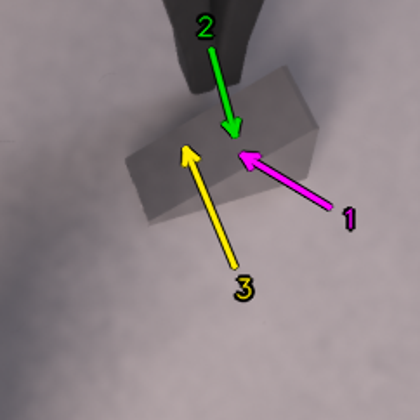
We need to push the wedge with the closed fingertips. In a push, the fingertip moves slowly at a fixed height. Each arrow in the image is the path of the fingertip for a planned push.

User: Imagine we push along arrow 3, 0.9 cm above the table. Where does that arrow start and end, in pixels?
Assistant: From (234, 266) to (185, 149)

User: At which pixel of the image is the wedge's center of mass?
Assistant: (238, 147)

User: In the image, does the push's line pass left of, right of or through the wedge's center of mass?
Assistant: Left of it

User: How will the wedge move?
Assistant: It slides, and turns clockwise by about 50° (seen from above).
